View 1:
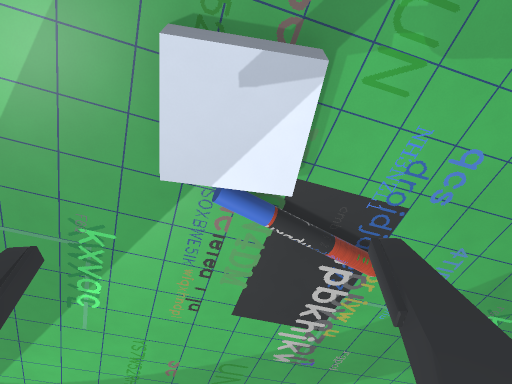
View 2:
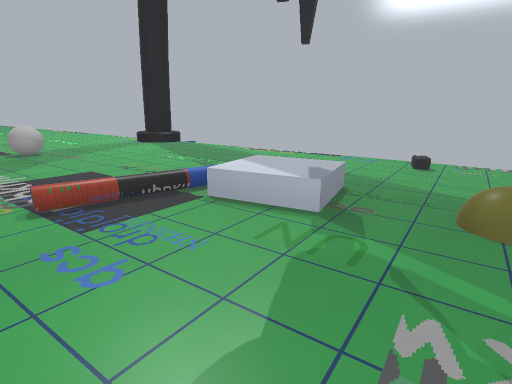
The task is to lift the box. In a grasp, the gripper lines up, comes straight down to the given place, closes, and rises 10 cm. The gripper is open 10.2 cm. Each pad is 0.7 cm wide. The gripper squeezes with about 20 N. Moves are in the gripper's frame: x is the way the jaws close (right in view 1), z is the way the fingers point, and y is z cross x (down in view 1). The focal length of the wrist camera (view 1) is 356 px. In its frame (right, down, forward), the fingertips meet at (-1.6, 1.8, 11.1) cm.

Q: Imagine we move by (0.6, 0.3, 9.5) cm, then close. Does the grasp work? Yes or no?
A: No

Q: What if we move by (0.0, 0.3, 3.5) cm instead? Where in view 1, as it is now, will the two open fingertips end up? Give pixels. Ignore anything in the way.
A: (86, 192) and (344, 185)
